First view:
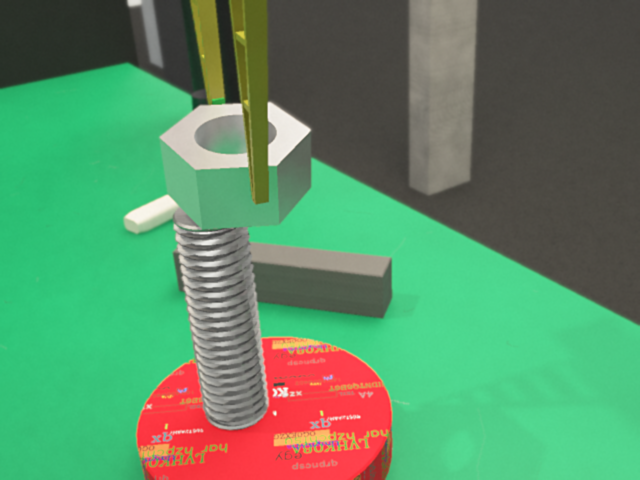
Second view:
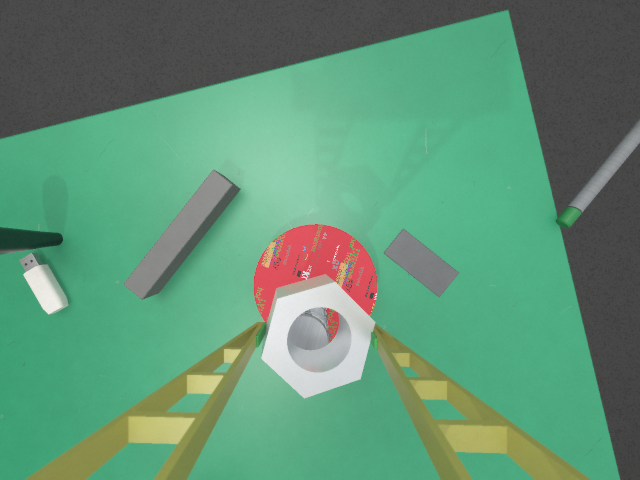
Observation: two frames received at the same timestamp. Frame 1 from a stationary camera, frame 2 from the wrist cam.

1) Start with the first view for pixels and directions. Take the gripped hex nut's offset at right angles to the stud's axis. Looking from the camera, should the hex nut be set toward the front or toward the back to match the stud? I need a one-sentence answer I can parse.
It should be set toward the back.
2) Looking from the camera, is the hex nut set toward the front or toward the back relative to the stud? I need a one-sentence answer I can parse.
It is set toward the front.
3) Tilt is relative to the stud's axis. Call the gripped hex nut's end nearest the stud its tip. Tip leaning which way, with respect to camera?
Away from the camera.
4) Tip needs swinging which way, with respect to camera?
Toward the camera.
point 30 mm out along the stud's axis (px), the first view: [196, 119]
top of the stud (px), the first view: [209, 211]
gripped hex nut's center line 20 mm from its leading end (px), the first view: [235, 134]
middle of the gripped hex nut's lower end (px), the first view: [240, 191]
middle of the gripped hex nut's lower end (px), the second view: [312, 322]
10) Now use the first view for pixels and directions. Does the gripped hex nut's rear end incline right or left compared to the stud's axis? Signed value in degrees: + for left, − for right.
-2
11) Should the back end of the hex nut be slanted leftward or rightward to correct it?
It should be slanted leftward.
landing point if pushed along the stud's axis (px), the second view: [312, 318]
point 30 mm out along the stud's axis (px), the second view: [300, 370]
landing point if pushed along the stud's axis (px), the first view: [242, 209]
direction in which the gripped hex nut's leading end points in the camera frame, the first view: [0.00, 0.80, 0.60]
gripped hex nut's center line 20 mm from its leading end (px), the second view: [319, 339]
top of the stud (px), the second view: [304, 339]
